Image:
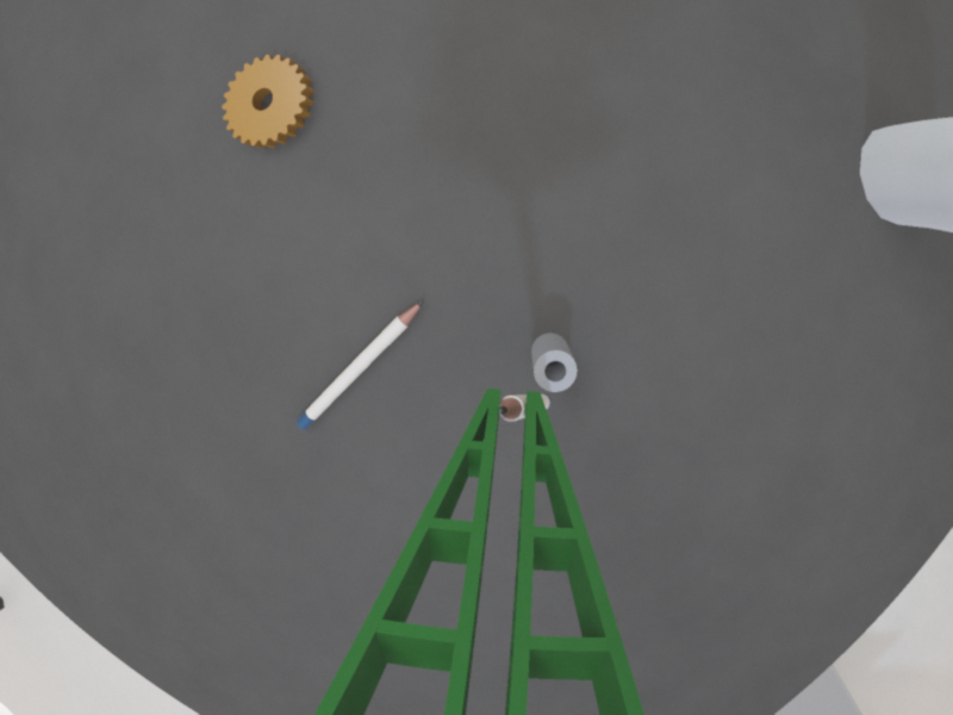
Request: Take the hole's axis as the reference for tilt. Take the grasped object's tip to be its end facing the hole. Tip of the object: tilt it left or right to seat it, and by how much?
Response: Left by 5°

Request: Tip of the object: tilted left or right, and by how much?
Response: Right by 5°

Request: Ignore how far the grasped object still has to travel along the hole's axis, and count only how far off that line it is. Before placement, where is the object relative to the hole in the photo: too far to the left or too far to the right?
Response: It's too far to the left.

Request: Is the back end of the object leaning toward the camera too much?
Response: Yes

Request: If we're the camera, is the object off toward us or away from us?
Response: away from us

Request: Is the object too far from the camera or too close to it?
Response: Too far from the camera, by 14.1 mm.

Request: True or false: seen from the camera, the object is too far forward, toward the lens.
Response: False
